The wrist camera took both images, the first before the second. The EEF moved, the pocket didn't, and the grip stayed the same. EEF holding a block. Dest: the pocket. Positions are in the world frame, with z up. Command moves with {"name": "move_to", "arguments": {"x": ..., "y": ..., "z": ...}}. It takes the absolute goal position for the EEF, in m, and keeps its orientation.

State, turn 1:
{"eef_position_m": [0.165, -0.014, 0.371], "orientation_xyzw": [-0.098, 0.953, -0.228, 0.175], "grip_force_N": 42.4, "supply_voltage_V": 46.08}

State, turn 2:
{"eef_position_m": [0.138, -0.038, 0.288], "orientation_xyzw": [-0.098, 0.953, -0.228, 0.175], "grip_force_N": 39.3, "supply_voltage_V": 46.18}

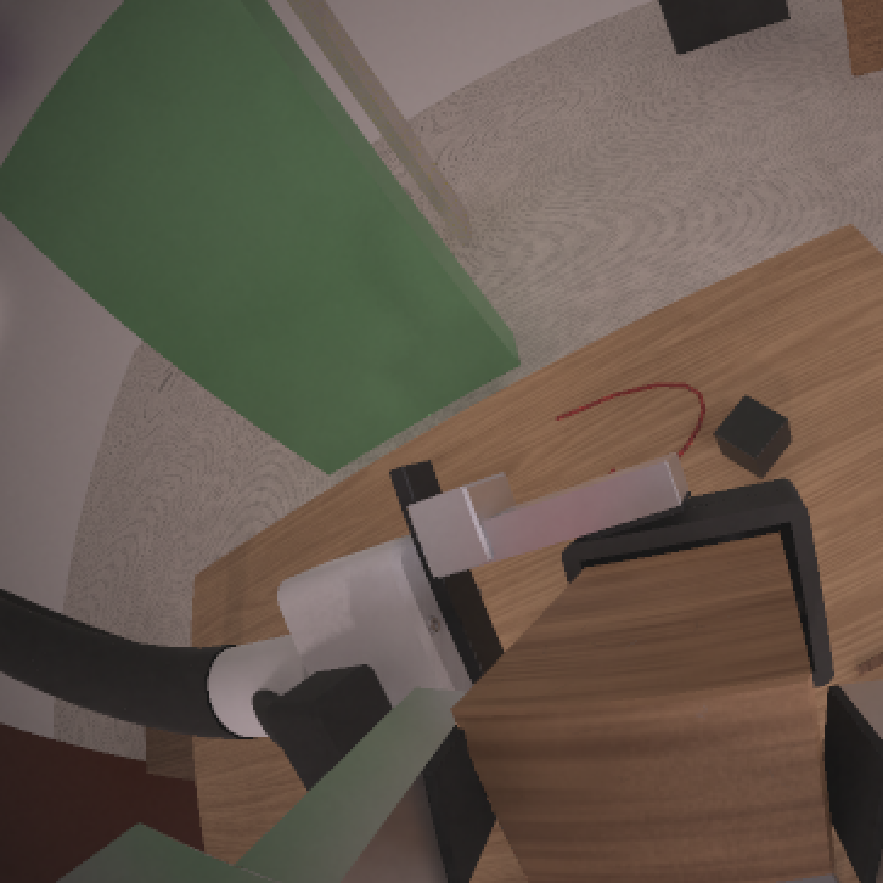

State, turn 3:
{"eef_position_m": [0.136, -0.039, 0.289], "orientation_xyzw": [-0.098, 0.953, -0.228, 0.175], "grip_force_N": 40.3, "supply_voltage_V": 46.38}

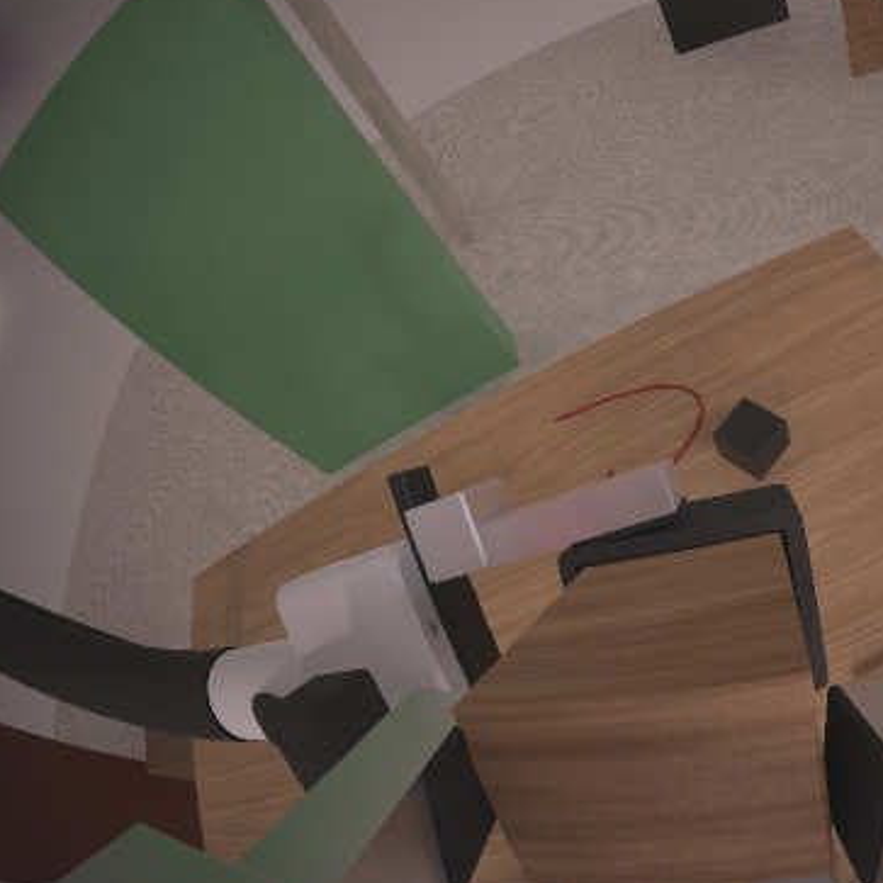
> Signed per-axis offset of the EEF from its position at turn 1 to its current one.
[-0.029, -0.025, -0.082]
